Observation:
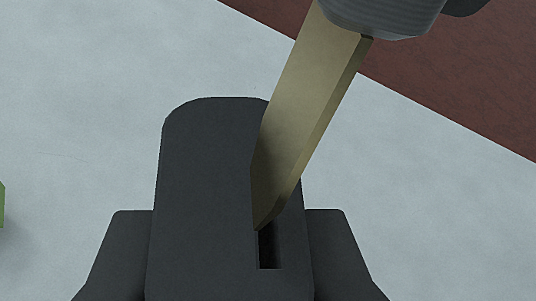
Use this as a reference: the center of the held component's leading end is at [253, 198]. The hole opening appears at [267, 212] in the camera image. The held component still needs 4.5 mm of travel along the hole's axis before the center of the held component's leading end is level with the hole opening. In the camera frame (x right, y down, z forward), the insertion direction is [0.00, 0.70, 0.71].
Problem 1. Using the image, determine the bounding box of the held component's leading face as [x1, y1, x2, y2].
[249, 168, 257, 231]
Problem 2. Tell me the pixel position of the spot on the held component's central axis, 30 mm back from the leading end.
[335, 27]
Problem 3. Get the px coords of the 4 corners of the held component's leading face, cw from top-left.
[249, 168], [253, 169], [257, 231], [253, 230]
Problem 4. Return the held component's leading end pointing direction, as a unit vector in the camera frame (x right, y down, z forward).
[-0.29, 0.67, 0.68]
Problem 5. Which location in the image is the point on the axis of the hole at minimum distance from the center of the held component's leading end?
[268, 192]
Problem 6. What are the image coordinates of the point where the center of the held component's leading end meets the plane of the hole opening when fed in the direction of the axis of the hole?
[252, 218]
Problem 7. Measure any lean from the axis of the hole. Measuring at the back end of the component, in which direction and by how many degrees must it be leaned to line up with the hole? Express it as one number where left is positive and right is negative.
+16.6°
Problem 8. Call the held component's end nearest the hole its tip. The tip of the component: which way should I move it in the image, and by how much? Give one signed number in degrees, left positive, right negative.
-16.6°
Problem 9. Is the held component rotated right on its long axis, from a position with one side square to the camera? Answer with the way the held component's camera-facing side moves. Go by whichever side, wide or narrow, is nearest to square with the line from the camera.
Yes
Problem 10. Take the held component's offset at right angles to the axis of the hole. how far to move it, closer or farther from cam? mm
farther, 1.2 mm
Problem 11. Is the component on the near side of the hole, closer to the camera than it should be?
Yes
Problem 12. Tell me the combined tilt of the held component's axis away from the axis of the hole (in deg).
16.6°
